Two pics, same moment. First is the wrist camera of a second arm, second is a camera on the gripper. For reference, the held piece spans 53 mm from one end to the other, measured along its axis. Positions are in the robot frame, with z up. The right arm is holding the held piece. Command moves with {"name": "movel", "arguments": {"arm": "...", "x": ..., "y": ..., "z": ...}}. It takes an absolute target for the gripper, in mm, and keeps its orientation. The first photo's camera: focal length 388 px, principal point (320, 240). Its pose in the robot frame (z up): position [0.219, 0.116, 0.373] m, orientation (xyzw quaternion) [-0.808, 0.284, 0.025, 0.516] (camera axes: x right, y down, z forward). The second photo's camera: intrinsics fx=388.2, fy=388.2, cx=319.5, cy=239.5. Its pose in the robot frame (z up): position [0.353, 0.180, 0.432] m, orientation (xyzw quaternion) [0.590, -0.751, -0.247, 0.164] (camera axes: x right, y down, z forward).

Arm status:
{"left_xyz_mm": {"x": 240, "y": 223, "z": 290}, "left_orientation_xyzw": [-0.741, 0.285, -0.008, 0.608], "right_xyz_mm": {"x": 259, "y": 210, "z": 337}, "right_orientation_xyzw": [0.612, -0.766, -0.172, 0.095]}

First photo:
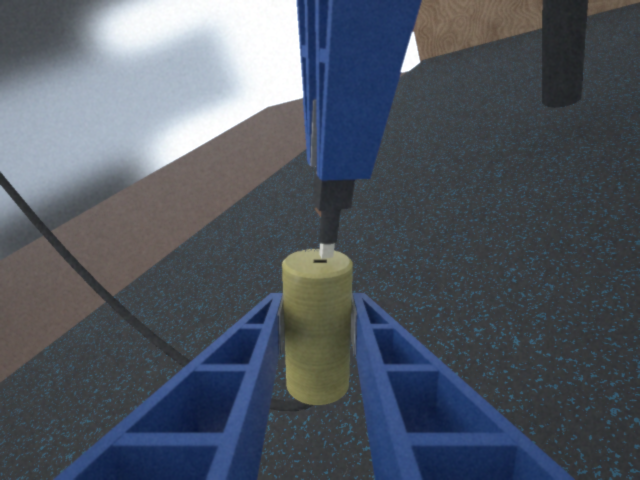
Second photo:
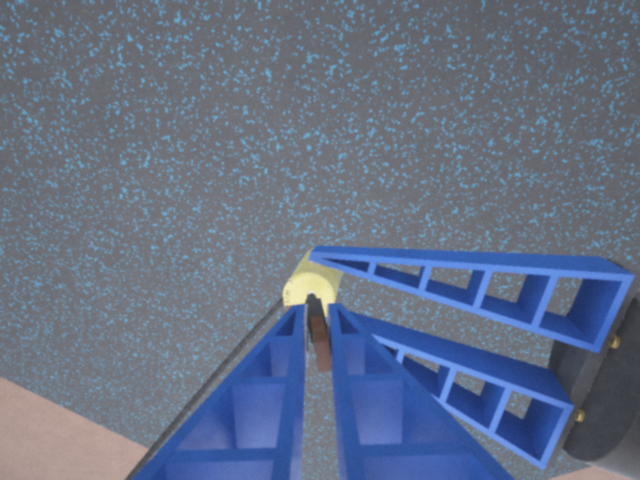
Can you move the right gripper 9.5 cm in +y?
{"name": "movel", "arguments": {"arm": "right", "x": 259, "y": 305, "z": 337}}
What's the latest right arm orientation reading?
[0.612, -0.766, -0.172, 0.095]
